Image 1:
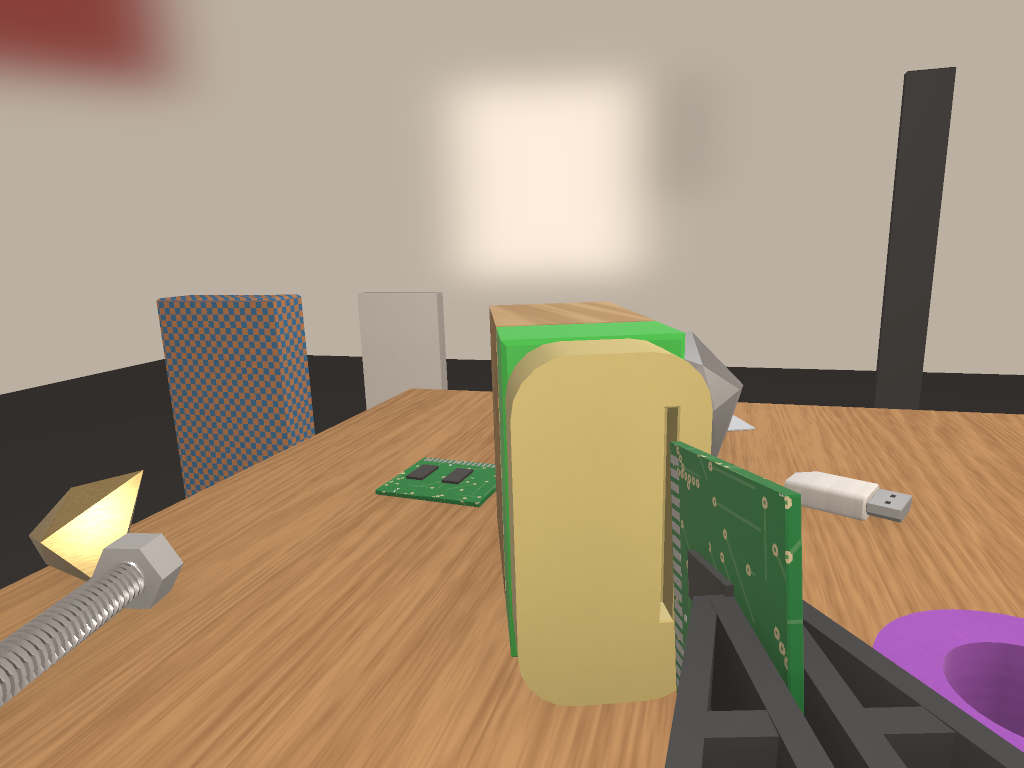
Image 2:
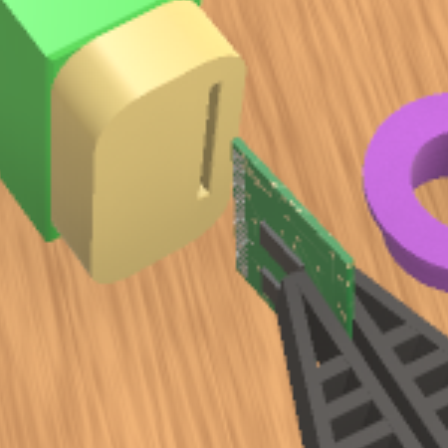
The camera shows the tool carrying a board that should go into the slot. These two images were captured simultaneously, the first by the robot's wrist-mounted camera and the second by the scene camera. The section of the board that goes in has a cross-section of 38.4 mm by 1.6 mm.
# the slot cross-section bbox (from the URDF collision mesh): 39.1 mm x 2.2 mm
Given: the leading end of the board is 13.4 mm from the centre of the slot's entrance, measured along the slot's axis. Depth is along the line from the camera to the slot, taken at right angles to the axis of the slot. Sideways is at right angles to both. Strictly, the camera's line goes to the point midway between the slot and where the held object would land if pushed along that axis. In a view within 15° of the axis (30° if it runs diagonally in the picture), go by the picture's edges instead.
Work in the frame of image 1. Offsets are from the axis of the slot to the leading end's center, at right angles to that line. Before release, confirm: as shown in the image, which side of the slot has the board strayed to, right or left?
Left
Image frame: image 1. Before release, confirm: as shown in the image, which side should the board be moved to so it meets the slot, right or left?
Right
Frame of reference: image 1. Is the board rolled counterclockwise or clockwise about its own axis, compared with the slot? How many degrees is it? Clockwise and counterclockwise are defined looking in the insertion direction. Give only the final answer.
0.0°
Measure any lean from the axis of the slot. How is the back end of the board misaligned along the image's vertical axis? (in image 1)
Tilted up
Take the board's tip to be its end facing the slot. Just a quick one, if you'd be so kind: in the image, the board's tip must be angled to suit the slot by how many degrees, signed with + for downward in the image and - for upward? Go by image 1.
-9.3°
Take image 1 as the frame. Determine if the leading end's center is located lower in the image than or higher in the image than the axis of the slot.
lower
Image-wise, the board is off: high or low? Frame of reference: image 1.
Low
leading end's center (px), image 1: [677, 567]
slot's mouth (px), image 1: [669, 518]
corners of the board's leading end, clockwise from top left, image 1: [669, 442], [679, 441], [686, 690], [676, 691]
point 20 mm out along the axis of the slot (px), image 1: [712, 578]
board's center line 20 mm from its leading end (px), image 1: [731, 624]
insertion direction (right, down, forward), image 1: [-0.08, -0.21, 0.97]
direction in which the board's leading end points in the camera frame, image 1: [-0.07, -0.05, 1.00]
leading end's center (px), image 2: [236, 204]
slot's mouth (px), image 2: [209, 142]
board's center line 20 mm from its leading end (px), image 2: [299, 273]
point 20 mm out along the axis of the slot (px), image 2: [269, 218]
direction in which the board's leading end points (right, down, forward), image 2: [-0.54, -0.57, 0.62]
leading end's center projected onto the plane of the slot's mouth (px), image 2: [197, 154]
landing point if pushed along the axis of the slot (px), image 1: [652, 529]
